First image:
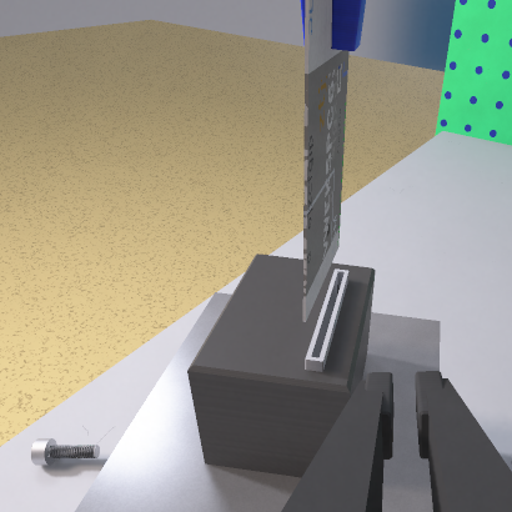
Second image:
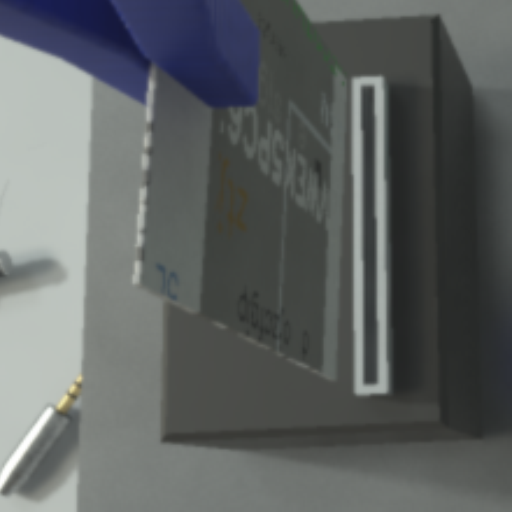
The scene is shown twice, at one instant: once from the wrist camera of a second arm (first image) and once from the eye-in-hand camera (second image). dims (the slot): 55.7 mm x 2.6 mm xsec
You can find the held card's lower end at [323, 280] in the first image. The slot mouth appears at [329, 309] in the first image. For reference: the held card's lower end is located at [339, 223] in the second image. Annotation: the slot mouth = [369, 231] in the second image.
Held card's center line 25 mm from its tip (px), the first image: [325, 211]
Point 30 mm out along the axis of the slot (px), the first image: [332, 233]
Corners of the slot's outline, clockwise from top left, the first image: [338, 271], [344, 272], [319, 357], [311, 356]
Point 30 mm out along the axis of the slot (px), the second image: [329, 194]
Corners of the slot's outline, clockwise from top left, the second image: [360, 85], [374, 84], [378, 384], [363, 385]
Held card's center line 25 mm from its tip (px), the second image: [301, 186]
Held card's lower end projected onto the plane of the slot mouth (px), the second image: [355, 237]
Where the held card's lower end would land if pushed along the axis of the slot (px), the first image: [322, 310]

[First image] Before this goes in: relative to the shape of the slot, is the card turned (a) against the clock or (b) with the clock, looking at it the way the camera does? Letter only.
b

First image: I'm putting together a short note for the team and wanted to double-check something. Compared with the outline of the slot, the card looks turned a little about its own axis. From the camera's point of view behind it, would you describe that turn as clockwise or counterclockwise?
Clockwise

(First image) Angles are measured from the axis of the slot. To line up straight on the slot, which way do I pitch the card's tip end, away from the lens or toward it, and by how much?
Away from the lens, 2°

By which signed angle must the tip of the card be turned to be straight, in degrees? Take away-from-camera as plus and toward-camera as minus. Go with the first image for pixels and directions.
+2°

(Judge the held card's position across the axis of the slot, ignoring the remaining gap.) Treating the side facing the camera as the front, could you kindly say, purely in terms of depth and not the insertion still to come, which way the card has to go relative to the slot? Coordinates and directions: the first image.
Toward the back

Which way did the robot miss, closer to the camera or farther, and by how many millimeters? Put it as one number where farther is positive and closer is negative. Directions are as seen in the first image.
-0.7 mm

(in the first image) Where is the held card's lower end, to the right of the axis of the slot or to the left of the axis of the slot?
Left

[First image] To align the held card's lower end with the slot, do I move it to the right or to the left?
Right

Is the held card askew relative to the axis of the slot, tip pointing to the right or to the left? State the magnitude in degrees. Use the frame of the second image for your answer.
0°

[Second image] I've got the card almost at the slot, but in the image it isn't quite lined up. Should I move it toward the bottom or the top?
top

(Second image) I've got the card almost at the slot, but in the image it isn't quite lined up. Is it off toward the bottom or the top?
bottom

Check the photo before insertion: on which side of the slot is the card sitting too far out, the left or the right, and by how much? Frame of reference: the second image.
The left, 2.5 mm

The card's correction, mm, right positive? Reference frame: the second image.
2.5 mm
